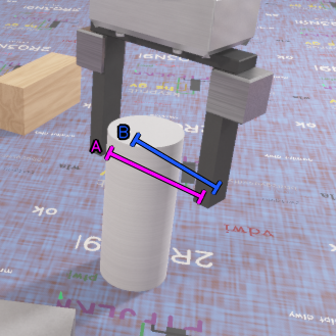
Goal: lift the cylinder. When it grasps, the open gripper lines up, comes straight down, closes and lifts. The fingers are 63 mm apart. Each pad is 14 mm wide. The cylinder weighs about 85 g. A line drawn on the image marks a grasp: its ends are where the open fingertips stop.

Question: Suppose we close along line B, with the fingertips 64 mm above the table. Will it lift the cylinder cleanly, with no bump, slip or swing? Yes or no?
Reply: No
